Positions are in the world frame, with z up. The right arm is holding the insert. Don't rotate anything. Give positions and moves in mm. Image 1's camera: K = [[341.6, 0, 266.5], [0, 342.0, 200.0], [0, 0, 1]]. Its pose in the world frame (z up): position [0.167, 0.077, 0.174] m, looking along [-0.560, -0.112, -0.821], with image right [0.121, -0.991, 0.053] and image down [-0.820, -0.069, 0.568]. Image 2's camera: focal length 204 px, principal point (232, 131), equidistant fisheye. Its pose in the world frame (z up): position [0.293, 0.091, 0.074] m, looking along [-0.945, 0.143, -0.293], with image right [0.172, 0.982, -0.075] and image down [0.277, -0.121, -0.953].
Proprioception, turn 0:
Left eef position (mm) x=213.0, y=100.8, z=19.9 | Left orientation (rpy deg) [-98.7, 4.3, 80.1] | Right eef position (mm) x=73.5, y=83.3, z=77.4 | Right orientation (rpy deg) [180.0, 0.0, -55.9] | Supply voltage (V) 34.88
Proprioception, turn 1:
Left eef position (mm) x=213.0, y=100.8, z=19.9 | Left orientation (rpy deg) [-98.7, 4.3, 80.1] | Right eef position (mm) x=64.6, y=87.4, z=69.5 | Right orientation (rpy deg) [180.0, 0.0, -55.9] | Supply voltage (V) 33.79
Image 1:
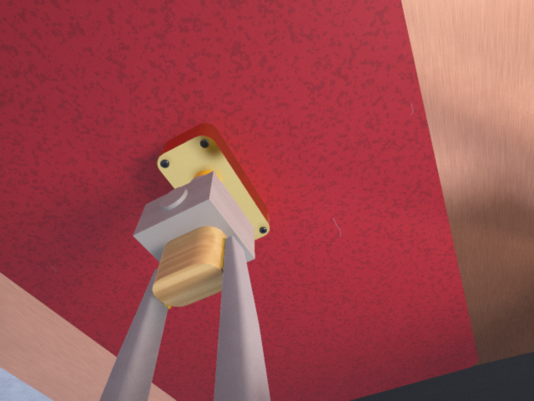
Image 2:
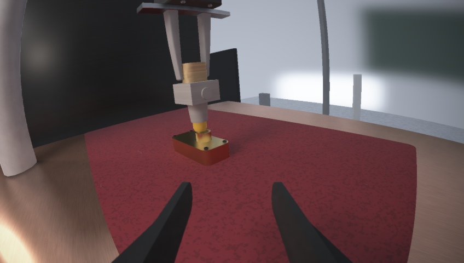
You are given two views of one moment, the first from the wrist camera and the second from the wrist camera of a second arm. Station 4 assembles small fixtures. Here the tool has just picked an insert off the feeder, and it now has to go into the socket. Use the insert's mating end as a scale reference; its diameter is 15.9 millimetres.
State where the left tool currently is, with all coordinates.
x=213.0, y=100.8, z=19.9

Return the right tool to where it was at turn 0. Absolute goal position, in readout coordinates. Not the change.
x=73.5, y=83.3, z=77.4
